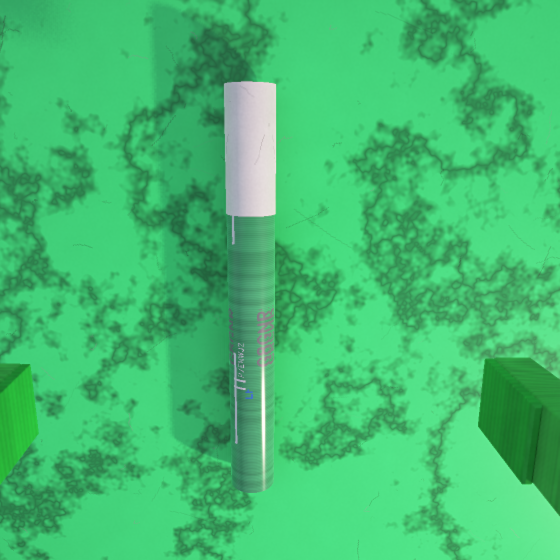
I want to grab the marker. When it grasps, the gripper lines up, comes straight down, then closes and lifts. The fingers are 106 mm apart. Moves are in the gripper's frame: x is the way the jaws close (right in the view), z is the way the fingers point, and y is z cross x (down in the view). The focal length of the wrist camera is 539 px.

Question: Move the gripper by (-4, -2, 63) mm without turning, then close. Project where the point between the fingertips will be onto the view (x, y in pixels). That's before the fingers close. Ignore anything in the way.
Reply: (249, 309)

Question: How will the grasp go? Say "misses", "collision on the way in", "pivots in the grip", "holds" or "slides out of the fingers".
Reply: holds
